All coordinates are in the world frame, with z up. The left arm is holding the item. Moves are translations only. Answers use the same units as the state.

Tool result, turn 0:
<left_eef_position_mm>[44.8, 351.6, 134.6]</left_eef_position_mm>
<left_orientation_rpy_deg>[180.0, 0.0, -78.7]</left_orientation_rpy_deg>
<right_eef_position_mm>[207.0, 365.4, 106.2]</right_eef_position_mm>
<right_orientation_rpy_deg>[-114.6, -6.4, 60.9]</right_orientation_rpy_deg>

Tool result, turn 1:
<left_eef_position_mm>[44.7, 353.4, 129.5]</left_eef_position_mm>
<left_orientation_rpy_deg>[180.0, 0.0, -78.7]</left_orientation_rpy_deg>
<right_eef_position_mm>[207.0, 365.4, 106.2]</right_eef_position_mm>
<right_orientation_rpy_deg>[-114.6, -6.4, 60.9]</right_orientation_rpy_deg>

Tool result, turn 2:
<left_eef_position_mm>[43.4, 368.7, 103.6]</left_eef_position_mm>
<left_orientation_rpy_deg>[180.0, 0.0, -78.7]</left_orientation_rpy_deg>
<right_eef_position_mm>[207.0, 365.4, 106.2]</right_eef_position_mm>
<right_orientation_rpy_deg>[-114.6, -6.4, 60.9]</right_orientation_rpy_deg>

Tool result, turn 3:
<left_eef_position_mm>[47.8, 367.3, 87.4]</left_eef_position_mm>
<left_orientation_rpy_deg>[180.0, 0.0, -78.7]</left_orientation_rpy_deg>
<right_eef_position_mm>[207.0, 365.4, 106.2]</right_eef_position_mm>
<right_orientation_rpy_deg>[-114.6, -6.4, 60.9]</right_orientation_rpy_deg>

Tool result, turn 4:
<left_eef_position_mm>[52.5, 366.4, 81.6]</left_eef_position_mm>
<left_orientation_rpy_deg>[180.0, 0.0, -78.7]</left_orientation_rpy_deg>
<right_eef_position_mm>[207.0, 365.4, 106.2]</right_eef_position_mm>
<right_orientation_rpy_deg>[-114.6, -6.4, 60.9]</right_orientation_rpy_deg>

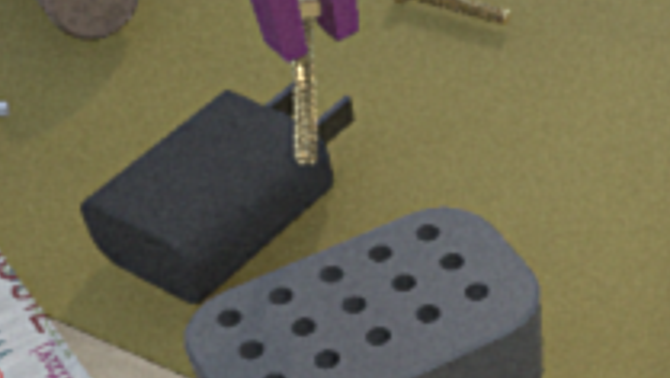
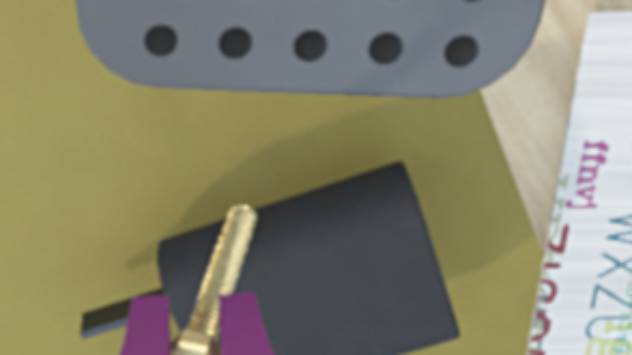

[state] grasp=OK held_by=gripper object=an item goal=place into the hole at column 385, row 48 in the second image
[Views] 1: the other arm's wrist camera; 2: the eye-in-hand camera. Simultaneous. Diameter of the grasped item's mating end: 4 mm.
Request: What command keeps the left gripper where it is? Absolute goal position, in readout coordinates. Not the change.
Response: [52.5, 366.4, 81.6]
